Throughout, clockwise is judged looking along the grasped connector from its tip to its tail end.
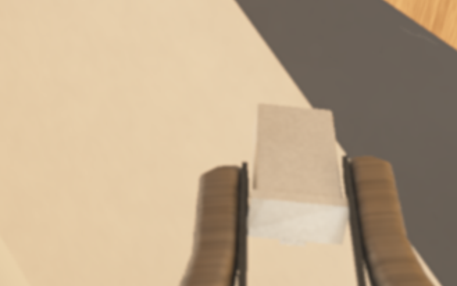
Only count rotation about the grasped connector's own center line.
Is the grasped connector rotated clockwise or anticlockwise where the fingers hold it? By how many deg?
anticlockwise, 11°
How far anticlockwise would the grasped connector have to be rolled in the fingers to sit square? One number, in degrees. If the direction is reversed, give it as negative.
-11
